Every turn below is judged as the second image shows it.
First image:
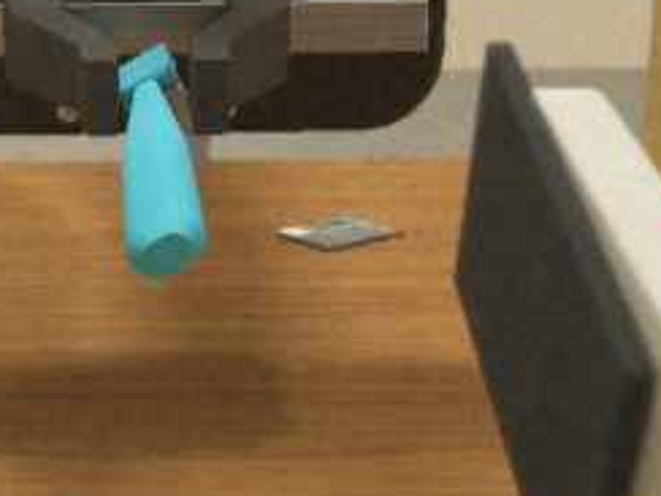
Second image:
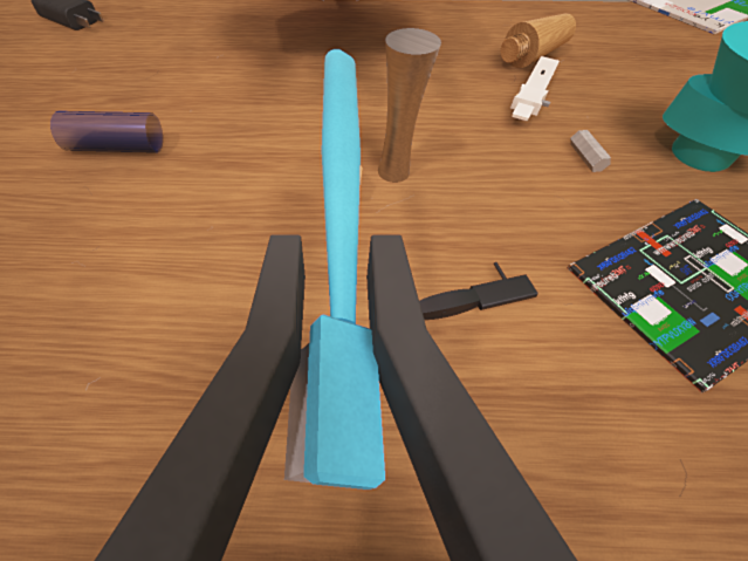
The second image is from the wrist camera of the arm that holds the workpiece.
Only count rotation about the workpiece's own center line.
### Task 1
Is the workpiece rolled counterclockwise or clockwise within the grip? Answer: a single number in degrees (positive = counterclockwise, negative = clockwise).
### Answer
-30

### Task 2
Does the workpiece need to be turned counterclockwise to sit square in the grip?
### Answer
yes

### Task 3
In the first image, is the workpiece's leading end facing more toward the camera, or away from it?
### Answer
toward
